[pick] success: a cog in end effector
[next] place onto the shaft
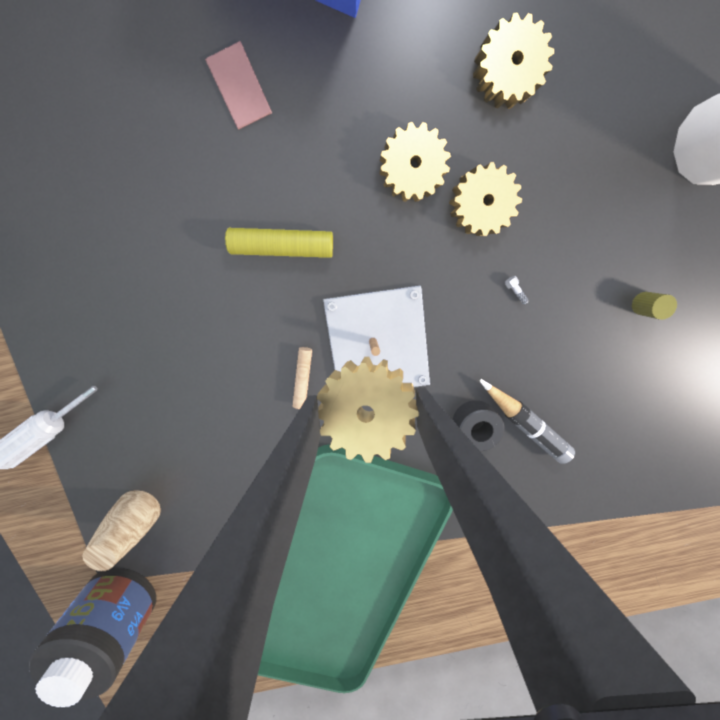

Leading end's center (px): (369, 403)
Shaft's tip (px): (375, 351)
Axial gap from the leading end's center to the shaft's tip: 80.4 mm
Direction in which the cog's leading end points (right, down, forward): [0.11, -0.19, 0.98]
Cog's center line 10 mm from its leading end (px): (366, 410)
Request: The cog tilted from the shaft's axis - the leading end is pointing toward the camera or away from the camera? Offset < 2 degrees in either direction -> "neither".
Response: Away
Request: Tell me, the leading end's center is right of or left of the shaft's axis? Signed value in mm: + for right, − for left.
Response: -9.5
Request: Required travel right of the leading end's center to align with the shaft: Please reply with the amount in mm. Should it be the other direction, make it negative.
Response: +9.5
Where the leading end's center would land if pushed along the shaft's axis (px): (362, 355)
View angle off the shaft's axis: 16 degrees
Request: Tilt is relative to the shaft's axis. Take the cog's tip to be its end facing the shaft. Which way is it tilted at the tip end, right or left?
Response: right
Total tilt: 10 degrees
